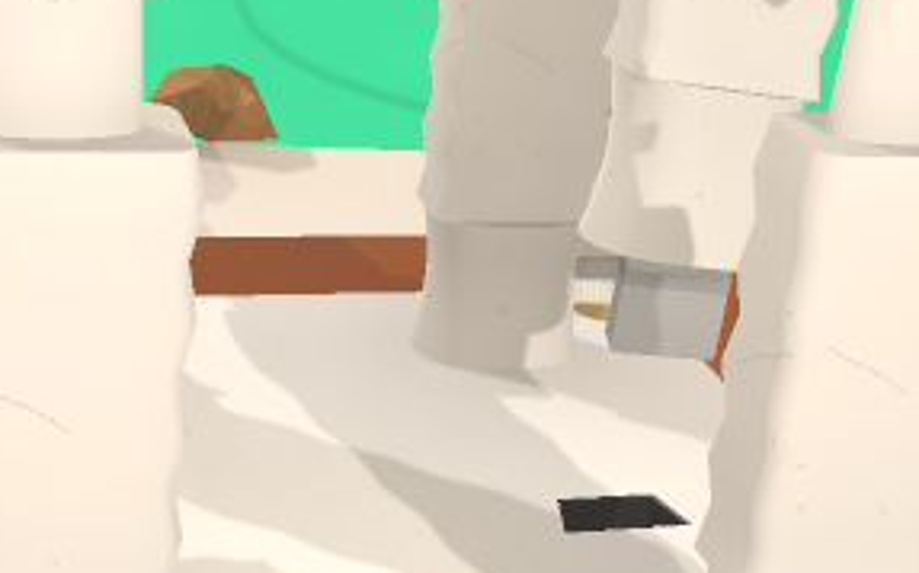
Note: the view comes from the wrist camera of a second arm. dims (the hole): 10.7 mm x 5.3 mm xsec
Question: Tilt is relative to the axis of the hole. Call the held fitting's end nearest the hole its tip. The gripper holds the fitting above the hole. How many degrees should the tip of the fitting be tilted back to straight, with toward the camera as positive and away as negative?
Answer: -6°
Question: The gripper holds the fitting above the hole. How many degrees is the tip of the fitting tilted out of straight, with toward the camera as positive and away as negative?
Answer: +6°
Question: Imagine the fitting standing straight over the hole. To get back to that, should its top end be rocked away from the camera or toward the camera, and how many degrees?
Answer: Toward the camera, 6 degrees.
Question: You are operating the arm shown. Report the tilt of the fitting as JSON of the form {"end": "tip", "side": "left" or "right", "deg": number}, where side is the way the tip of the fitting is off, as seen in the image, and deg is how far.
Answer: {"end": "tip", "side": "left", "deg": 4}
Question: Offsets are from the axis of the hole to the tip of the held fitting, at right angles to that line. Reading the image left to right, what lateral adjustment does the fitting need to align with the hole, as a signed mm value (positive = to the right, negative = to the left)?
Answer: -1.0 mm
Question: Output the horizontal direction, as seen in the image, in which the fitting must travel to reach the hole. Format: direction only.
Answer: left
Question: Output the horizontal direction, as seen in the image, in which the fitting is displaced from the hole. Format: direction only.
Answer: right
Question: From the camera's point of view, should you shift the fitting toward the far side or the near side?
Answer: The near side
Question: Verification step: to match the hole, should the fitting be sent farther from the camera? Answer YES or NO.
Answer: NO
